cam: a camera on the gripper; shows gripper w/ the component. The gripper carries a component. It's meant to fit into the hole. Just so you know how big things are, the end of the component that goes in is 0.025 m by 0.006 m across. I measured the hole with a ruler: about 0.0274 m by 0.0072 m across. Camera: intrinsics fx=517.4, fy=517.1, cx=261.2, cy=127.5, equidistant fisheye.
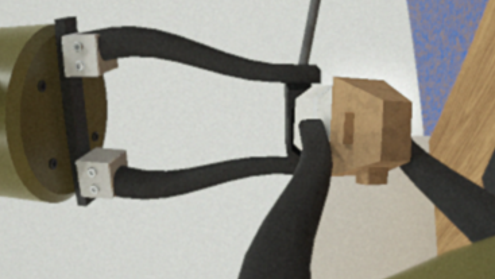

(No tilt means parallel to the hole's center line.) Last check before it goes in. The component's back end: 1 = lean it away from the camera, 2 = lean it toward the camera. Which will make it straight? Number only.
1
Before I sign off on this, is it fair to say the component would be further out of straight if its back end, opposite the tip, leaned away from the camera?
No
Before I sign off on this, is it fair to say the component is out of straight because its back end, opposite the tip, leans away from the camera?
No
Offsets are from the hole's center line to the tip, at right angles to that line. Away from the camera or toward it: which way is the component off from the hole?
toward
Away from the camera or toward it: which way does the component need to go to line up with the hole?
away
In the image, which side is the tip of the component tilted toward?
Left
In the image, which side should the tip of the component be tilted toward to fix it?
Right
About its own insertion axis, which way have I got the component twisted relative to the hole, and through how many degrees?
Clockwise, through 5.8 degrees.
